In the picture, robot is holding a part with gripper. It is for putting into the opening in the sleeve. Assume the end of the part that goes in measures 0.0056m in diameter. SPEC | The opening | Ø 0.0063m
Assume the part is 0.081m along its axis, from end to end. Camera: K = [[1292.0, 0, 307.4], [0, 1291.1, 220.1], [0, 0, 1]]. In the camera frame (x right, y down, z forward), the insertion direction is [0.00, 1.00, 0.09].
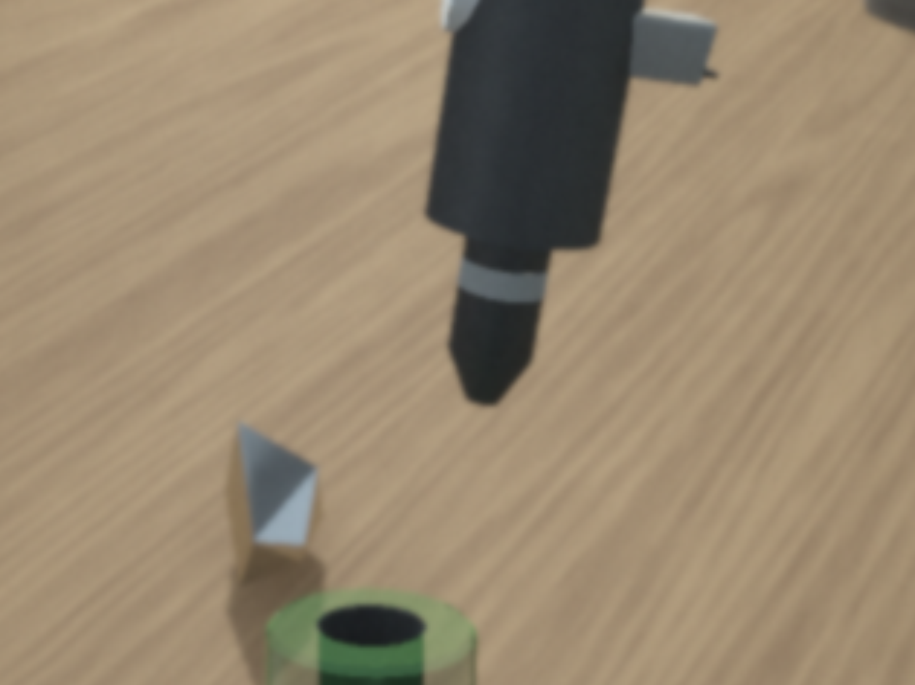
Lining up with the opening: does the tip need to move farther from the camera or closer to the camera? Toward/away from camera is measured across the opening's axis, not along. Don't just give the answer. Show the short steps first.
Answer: Tip at (482, 399), opening at (371, 624)
Gap along the axis ≈ 12.0 mm
Pushed straight in, it lands at (479, 577)
Its miss has a component of 50.9 px farther from the camera
Scale that way ≈ 5.98 px/mm
Offset = 50.9 / 5.98 = 8.5 mm
Answer: Closer

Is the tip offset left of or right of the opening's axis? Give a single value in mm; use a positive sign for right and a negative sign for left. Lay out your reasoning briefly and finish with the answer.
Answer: Tip at (482, 399), opening at (371, 624)
Gap along the axis ≈ 12.0 mm
Pushed straight in, it lands at (479, 577)
Its miss has a component of 108.0 px right
Scale that way ≈ 15.94 px/mm
Offset = 108.0 / 15.94 = 6.8 mm
Answer: 6.8

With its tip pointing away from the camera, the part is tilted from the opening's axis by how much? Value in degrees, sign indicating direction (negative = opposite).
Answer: 8

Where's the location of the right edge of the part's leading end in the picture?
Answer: (499, 402)

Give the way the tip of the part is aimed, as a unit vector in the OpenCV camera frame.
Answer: [-0.12, 0.96, 0.24]

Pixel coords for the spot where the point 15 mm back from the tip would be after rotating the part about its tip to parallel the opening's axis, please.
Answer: (484, 170)
